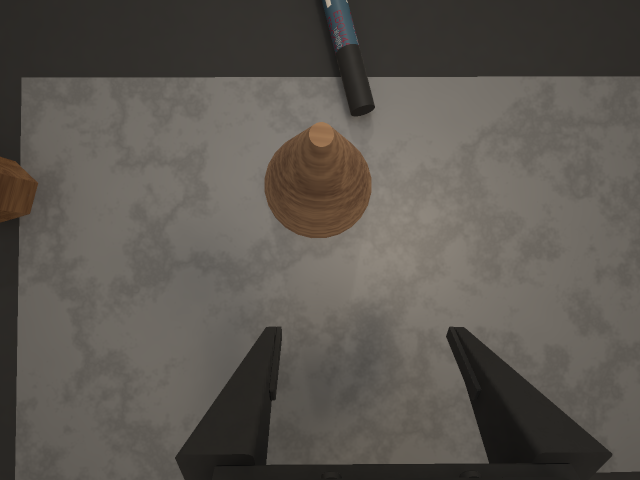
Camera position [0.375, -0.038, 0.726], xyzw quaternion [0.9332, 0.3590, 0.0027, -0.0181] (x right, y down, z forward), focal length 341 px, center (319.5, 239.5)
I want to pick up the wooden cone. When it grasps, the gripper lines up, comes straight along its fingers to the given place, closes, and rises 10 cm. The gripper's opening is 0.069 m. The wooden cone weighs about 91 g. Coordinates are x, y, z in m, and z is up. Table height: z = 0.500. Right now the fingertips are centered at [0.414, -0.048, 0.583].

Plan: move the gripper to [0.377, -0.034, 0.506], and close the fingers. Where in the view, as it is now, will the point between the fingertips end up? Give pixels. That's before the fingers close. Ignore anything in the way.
[319, 248]

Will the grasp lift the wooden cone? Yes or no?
No
